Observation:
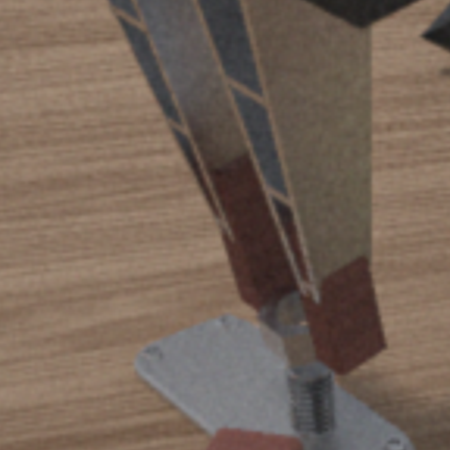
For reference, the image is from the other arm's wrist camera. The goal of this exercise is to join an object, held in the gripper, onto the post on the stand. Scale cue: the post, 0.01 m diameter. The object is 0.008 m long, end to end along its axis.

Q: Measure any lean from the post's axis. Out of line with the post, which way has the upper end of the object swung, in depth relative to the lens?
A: Toward the lens

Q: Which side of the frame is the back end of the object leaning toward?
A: Left

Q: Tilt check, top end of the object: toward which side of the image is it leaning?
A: Left

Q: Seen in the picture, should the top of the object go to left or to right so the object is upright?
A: right
